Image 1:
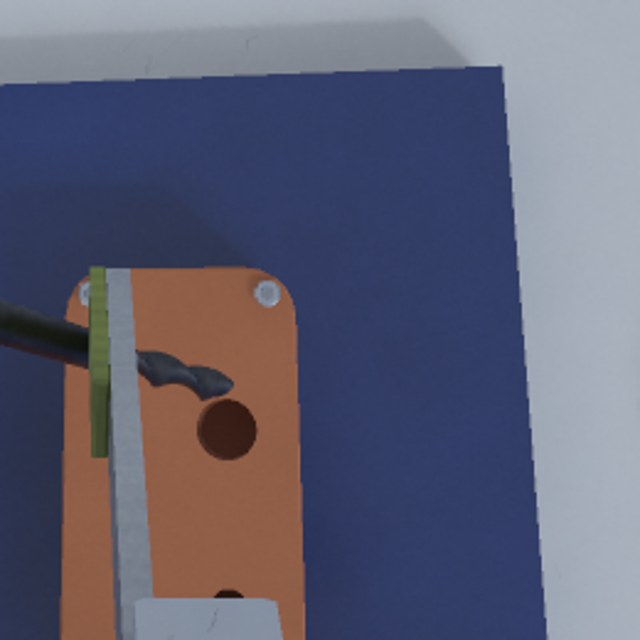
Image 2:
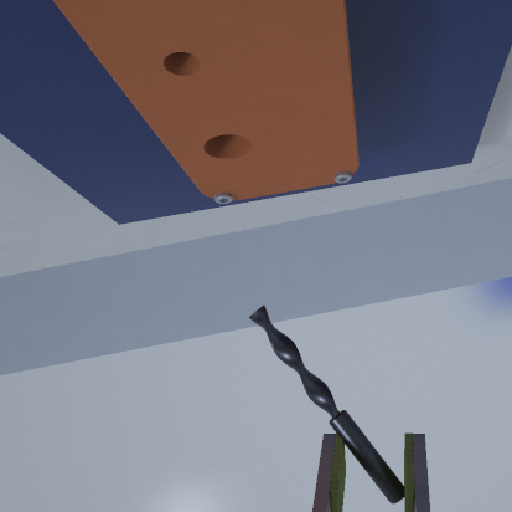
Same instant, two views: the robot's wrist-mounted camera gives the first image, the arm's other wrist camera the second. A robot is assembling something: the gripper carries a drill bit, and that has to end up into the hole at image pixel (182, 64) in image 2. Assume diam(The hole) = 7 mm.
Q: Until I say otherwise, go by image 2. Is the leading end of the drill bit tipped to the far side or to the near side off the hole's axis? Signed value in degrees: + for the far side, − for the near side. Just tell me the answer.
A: -1.8
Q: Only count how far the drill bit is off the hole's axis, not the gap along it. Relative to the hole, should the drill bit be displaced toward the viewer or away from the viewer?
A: Toward the viewer
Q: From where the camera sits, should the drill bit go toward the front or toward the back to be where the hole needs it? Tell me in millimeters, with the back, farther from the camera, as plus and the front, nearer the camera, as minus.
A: -39.7 mm
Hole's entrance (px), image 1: (229, 608)
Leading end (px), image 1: (219, 388)
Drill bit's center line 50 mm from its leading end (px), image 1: (31, 331)
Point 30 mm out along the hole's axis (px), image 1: (221, 637)
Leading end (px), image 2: (256, 311)
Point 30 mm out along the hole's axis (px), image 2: (206, 209)
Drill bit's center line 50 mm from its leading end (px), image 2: (373, 463)
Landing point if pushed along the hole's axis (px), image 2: (231, 160)
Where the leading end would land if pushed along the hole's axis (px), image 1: (231, 393)
